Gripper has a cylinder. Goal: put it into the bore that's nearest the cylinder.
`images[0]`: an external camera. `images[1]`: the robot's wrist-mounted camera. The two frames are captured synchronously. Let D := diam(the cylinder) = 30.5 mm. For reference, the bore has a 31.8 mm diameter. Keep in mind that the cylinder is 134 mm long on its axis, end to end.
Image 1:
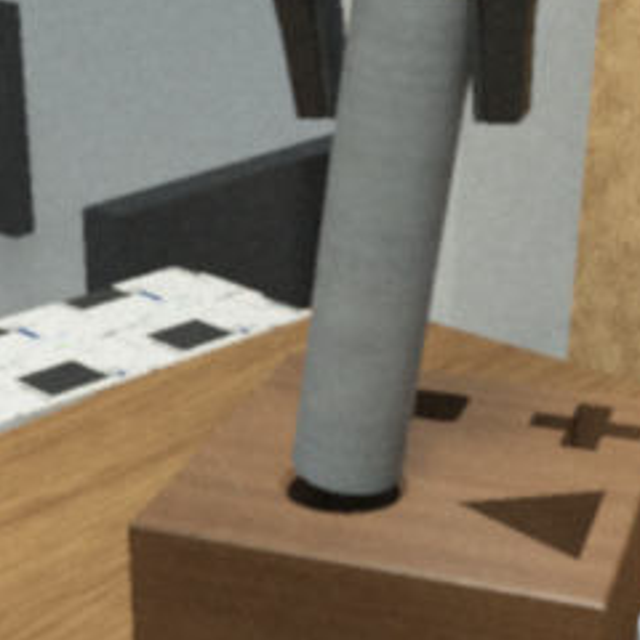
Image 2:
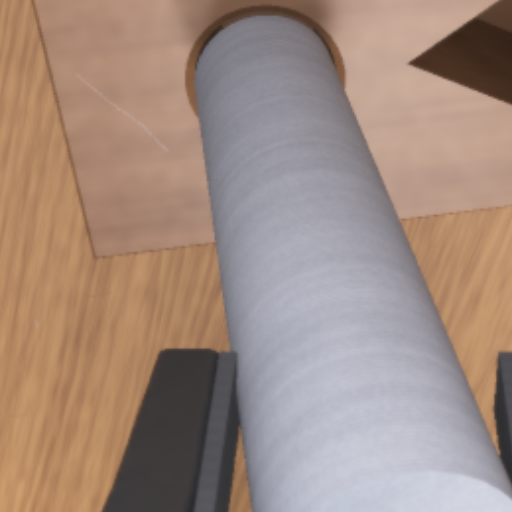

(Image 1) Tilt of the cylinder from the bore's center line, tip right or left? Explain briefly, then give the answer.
Tip at (347,464)
50 mm back along its center line: (371,299)
If it were straight, that would be at (351,293)
The difference has a component of 20.5 px right
At about 3.86 px/mm, that's 20.5 / 3.86 = 5.3 mm
Its back end leans asin(5.3 / 50) = 6° that way, so its tip points left
Answer: left
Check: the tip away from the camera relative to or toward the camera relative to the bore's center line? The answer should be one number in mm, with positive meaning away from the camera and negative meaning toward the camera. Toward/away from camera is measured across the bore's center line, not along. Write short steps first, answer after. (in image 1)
Image 1: tip at (347,464), bore at (343,484)
Image 2: tip at (265,80), bore at (265,80)
Let g be the gap along the axis, d the offset away from image 1's camera, and s the offset to the right in image 1
s ≈ 0.8 mm
In image 1 it looks 5.5 mm out along the axis: 0.89 g + 0.45 d = 5.5
In image 2 it looks 0.0 mm out along the axis: 0.4 g - 0.82 d - 0.41 s = 0.0
Solving: g = 5.1 mm, d = 2.1 mm
Answer: 2.1
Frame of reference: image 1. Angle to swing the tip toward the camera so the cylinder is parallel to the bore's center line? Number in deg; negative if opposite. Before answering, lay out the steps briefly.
Tip at (347,464)
50 mm back along its center line: (371,299)
If it were straight, that would be at (351,293)
The difference has a component of 4.6 px toward the camera
At about 1.31 px/mm, that's 4.6 / 1.31 = 3.5 mm
Its back end leans asin(3.5 / 50) = 4° that way, so its tip points away from the camera
Answer: 4
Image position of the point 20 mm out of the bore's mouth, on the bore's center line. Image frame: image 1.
(345,418)
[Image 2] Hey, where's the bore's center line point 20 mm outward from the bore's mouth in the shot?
(264,119)
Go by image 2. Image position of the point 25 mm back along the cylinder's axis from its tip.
(279,132)
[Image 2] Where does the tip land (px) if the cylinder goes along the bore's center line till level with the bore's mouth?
(265,71)
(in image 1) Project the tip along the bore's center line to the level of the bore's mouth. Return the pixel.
(346,481)
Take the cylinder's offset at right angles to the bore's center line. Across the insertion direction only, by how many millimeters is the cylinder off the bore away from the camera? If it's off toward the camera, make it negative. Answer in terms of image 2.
-2.2 mm
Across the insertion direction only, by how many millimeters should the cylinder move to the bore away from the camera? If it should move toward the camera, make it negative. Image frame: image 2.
+2.2 mm
